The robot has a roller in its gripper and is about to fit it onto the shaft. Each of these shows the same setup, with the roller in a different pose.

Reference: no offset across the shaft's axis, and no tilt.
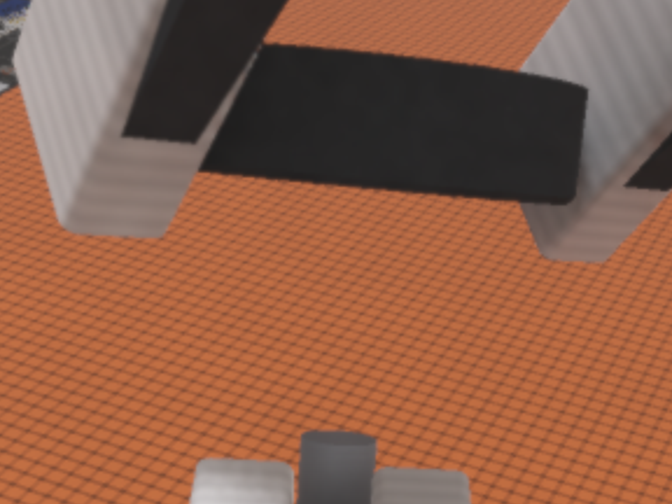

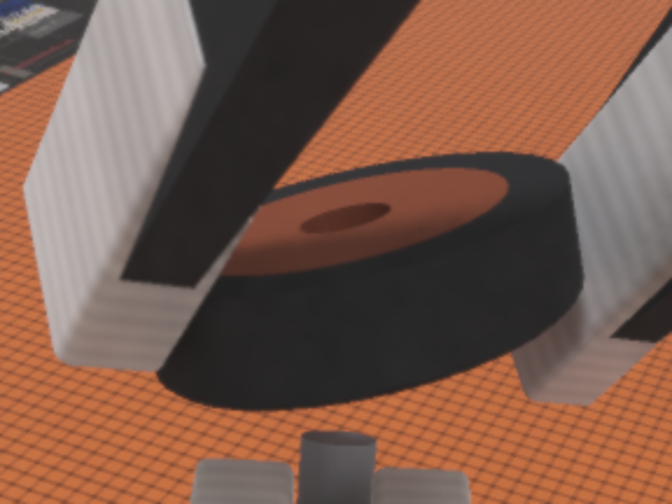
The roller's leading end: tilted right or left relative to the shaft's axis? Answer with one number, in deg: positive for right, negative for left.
17.1
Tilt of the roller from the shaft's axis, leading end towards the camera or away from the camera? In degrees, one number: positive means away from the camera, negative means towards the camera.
11.9
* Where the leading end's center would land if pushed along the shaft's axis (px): x=360, y=446

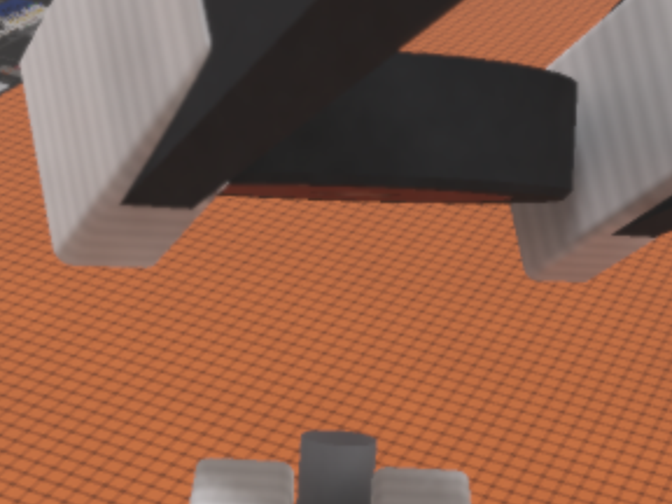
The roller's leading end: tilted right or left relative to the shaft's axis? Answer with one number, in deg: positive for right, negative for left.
3.5
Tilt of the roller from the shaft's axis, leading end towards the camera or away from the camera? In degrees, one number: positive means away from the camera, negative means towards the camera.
-3.3
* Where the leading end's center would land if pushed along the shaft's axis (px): x=338, y=435

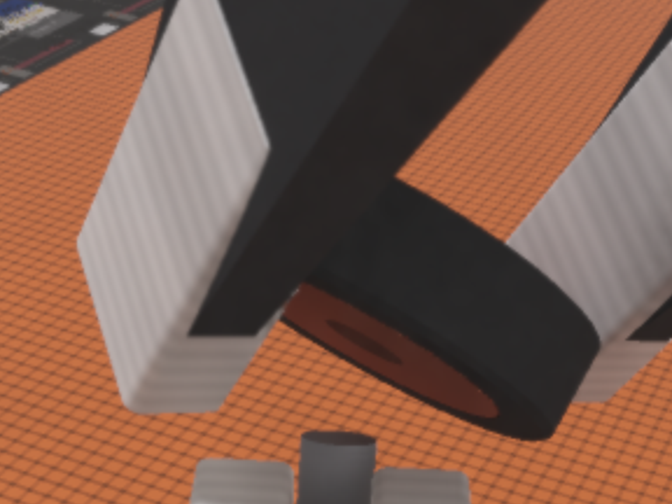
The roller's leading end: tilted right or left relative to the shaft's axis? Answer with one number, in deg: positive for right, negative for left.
-24.2
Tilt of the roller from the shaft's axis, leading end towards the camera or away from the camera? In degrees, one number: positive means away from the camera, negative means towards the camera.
-16.1
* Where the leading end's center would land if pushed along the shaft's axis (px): x=356, y=439

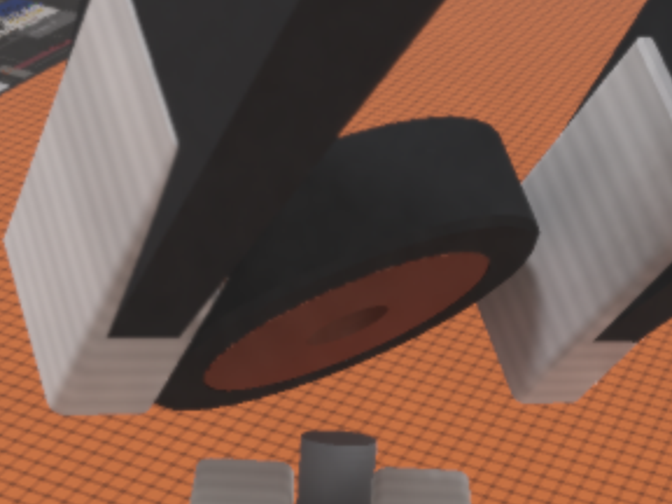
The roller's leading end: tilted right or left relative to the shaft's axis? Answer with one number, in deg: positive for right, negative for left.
27.0
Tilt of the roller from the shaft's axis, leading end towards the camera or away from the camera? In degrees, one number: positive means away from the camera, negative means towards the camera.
-20.7
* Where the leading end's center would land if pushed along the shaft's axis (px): x=339, y=438

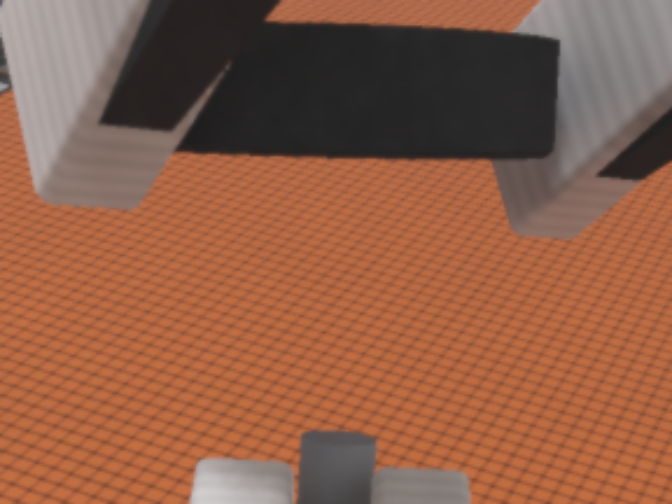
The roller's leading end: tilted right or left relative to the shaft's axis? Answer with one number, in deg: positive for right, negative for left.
4.0
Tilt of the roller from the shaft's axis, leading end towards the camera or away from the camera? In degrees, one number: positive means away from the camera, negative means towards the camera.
2.1
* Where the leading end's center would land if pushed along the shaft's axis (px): x=320, y=430

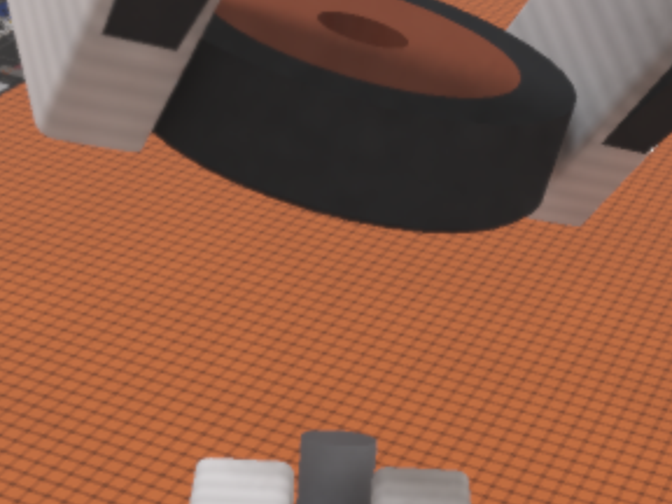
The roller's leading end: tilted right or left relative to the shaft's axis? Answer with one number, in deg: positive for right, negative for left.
-9.6
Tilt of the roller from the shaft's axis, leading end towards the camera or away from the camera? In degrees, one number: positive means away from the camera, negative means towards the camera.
19.9
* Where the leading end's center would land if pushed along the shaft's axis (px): x=318, y=429
